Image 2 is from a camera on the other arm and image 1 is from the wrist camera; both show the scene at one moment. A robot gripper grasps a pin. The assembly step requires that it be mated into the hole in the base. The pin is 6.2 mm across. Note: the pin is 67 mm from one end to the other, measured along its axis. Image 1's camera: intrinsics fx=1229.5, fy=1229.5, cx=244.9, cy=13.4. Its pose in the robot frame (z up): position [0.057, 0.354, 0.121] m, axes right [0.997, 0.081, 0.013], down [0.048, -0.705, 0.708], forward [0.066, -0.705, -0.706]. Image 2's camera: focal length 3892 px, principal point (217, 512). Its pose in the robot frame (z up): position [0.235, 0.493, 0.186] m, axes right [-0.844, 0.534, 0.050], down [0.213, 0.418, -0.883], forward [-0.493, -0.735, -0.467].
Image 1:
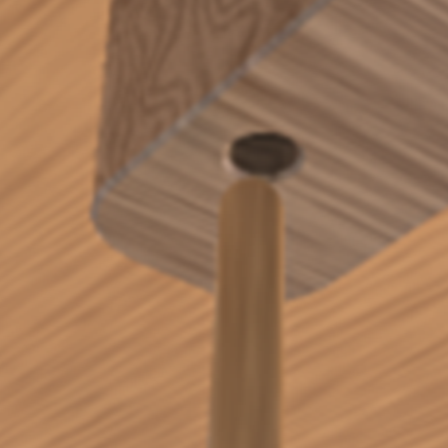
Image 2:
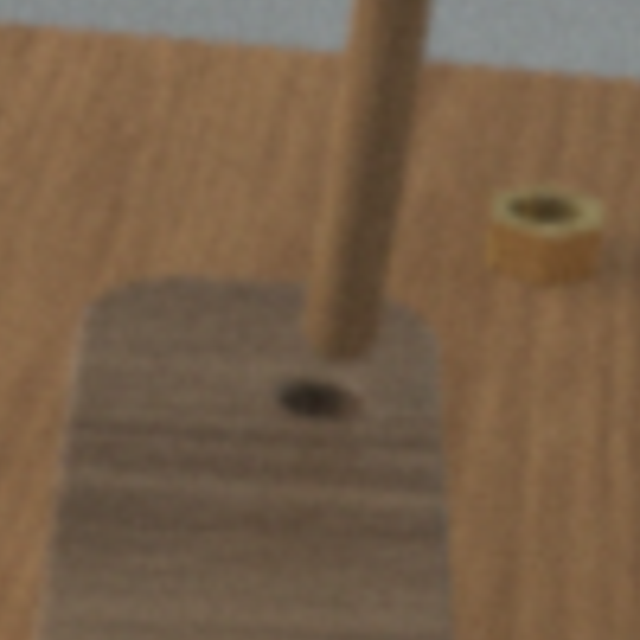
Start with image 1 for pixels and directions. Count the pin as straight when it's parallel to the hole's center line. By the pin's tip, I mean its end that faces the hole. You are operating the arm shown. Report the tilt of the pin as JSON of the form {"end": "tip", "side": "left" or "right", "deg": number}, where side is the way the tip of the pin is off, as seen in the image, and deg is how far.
{"end": "tip", "side": "right", "deg": 2}
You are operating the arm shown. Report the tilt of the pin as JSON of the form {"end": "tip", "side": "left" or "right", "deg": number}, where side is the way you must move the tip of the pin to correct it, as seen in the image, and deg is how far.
{"end": "tip", "side": "left", "deg": 2}
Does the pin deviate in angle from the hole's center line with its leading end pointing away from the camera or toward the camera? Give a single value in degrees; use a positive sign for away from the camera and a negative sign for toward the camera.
4
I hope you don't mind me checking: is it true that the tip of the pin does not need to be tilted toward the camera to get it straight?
No
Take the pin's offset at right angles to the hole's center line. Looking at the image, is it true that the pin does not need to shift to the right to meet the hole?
No
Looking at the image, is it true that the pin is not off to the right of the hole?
Yes
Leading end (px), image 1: (251, 185)
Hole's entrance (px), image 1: (263, 158)
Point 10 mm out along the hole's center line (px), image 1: (266, 242)
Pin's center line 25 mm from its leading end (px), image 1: (246, 416)
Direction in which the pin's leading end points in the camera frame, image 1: [0.02, -0.65, 0.76]
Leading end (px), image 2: (336, 357)
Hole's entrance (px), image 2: (322, 397)
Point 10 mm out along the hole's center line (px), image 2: (330, 287)
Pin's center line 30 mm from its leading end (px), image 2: (389, 21)
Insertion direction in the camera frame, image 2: [-0.05, 0.88, 0.47]
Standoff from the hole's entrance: 3.3 mm
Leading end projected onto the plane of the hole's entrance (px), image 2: (334, 393)
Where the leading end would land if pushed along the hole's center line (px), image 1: (251, 158)
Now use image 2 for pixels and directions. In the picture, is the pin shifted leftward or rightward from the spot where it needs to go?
It's shifted rightward.
